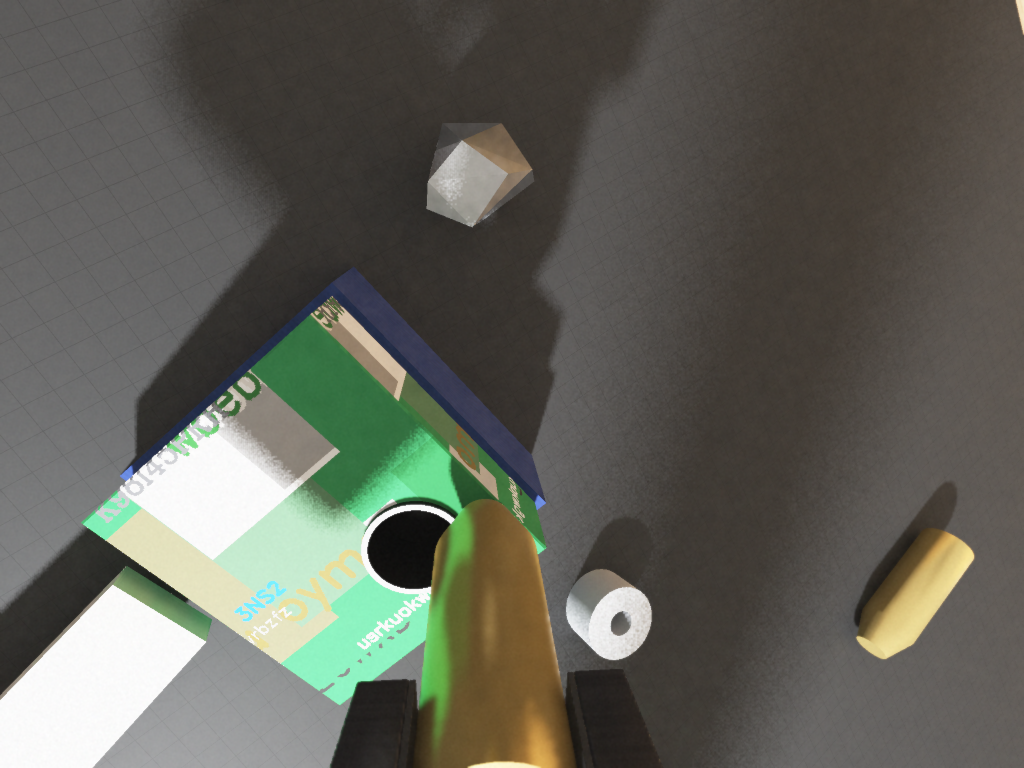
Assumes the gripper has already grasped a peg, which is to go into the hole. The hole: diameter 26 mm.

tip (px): (484, 522)
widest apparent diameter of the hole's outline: 95 px
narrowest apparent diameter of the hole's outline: 79 px
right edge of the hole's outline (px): (462, 549)
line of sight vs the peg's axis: 33 degrees
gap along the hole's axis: 3.2 mm
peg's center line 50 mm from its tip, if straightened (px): (499, 678)
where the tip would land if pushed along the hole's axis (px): (484, 515)
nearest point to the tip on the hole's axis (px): (414, 558)
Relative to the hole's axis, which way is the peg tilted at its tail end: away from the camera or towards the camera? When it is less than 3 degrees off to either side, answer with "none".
none
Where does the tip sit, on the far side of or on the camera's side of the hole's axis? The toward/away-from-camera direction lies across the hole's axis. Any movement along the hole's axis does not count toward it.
camera's side
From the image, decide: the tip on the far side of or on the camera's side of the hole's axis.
camera's side
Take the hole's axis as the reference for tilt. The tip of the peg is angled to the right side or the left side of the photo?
It is angled to the right side.
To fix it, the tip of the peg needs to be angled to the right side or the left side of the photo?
It needs to be angled to the left side.
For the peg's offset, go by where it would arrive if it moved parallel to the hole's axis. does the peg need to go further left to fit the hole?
yes
